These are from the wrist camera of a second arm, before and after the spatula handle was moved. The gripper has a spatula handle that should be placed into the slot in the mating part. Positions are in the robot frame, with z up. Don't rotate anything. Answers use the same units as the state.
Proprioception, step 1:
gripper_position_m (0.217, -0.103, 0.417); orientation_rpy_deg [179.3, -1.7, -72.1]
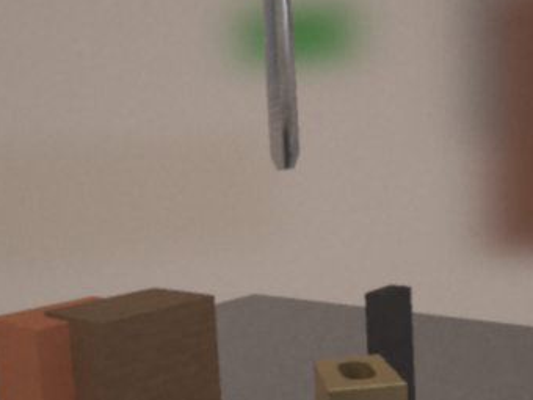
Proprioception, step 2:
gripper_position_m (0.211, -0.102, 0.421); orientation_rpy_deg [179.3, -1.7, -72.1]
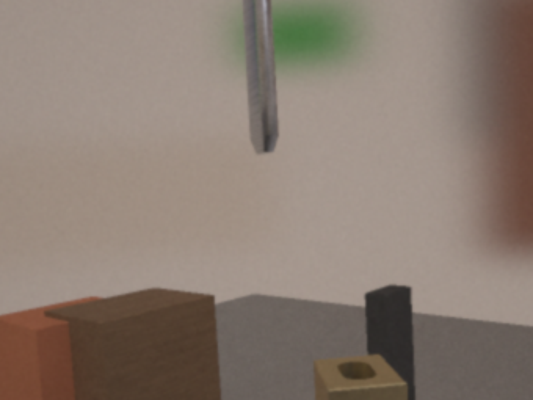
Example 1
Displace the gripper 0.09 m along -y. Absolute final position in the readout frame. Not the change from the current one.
(0.211, -0.192, 0.421)
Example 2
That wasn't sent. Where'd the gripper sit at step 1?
(0.217, -0.103, 0.417)
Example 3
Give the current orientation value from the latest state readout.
[179.3, -1.7, -72.1]
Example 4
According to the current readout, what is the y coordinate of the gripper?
-0.102 m
